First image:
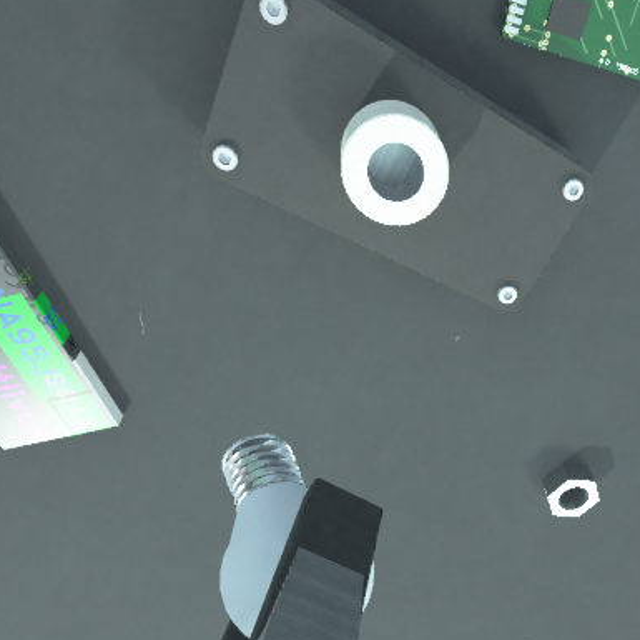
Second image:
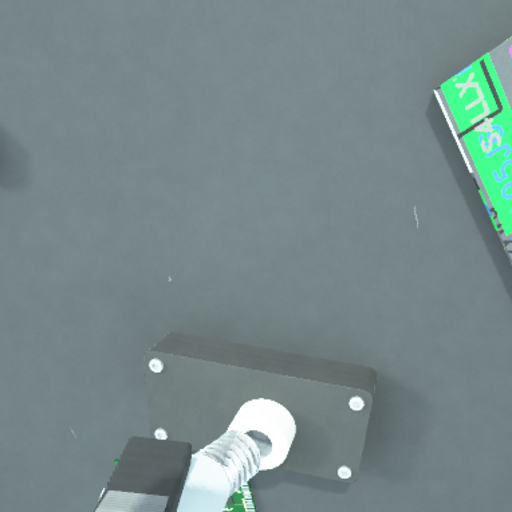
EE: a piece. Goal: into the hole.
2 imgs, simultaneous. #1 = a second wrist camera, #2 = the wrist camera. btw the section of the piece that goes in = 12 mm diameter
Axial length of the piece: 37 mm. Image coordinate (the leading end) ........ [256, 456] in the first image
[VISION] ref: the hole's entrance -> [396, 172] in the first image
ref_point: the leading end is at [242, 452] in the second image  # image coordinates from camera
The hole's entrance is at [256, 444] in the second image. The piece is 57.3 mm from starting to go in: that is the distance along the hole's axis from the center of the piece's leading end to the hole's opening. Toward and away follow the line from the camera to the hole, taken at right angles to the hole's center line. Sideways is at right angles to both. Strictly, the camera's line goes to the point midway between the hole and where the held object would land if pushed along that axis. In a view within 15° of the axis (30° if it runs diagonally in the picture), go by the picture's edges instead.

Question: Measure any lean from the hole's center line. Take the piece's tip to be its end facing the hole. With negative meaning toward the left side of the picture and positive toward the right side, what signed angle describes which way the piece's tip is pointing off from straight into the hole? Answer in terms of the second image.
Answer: +19°

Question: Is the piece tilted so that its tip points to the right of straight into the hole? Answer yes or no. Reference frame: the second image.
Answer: yes

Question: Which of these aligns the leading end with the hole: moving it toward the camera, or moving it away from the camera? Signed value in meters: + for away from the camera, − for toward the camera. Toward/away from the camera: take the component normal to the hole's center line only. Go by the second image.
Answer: 0.0427

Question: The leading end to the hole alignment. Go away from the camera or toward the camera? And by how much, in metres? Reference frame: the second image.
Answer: Away, 0.0427 m
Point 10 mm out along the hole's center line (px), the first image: [399, 187]
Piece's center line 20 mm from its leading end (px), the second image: [180, 499]
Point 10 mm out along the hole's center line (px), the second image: [248, 460]
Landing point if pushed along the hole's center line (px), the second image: [297, 349]
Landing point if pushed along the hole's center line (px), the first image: [279, 305]
